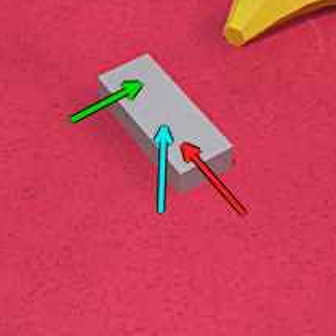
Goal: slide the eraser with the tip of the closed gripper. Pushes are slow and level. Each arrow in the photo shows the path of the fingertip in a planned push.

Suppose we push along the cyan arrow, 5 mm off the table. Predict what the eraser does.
It slides, and turns counterclockwise by about 15° (seen from above).
